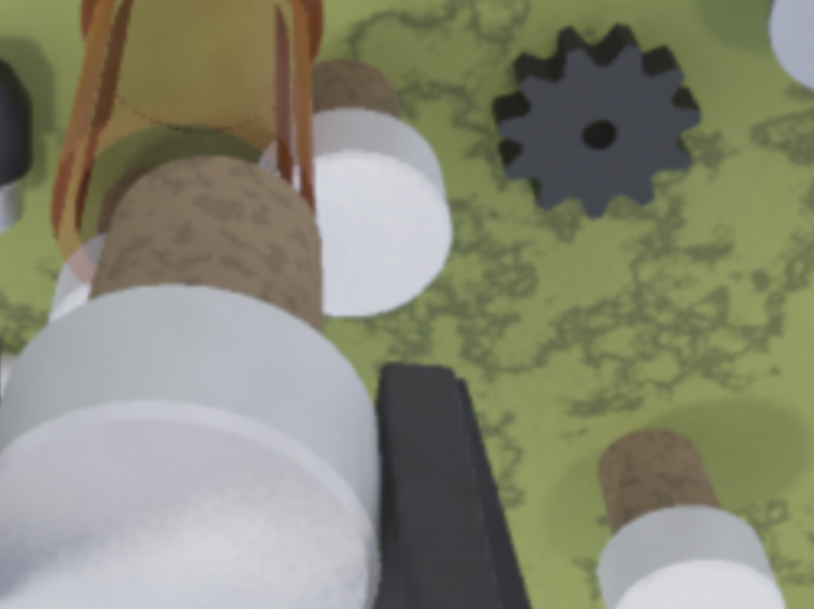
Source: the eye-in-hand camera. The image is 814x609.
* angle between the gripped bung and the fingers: 5.0°
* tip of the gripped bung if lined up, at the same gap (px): x=178, y=275
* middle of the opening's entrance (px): x=183, y=218
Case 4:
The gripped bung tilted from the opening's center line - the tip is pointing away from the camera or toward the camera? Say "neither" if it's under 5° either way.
neither
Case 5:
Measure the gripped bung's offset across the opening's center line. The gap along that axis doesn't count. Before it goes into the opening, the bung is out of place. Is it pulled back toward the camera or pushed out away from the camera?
Pulled back
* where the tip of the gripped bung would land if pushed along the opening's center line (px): x=218, y=191
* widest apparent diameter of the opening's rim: 219 px
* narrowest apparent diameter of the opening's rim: 182 px
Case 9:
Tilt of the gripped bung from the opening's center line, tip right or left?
right
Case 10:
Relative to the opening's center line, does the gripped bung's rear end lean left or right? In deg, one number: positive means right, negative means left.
-3.0
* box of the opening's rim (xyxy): [74, 124, 293, 307]
